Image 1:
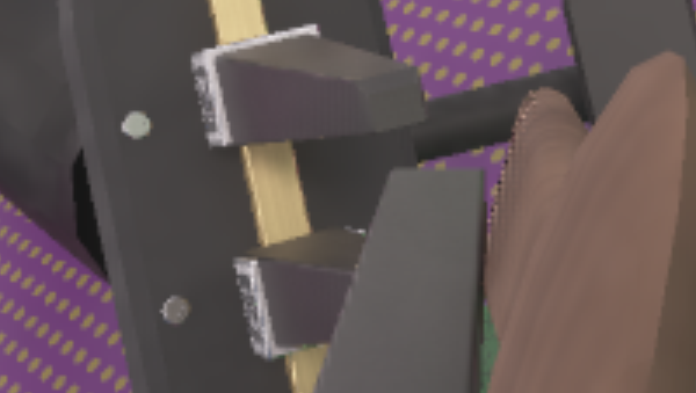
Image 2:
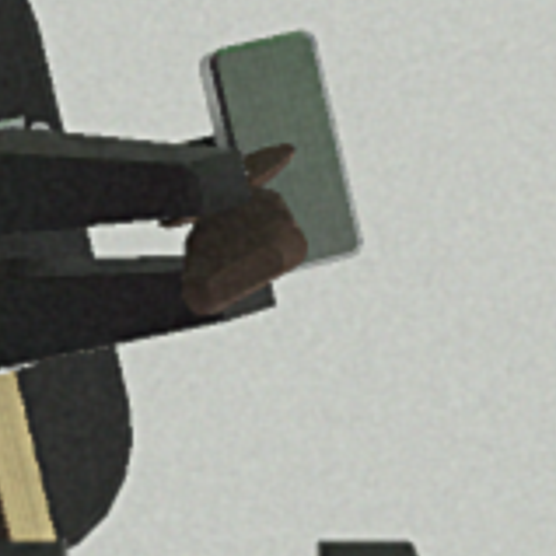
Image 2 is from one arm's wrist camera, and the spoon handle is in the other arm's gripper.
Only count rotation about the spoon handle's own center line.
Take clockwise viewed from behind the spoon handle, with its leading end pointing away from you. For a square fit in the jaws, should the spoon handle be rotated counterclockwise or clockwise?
Counterclockwise
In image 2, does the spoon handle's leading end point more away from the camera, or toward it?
Toward
